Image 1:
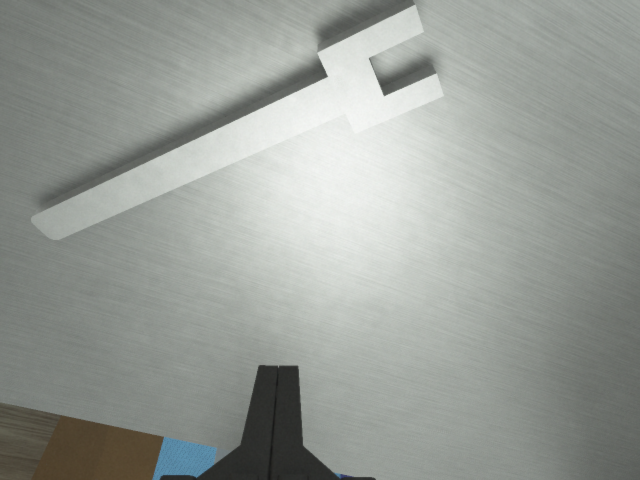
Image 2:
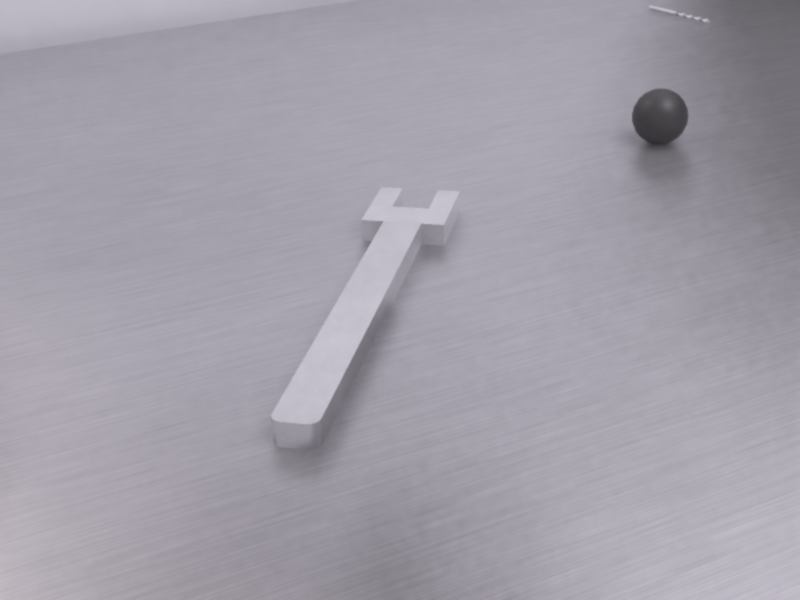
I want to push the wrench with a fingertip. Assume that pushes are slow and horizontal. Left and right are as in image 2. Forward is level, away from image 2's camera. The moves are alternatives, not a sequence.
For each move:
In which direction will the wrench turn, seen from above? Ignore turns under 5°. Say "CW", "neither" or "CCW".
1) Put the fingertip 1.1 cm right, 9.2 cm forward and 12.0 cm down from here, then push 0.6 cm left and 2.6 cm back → neither
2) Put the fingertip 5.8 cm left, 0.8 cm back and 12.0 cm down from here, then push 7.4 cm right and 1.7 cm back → CW
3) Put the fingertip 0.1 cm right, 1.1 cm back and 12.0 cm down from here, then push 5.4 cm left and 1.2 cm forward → CCW
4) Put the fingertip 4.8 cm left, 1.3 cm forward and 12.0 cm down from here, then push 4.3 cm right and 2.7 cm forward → CW
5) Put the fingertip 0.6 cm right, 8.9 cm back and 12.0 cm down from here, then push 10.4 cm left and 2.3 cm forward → CW
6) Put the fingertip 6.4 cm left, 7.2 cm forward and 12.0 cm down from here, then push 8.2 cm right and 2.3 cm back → CW
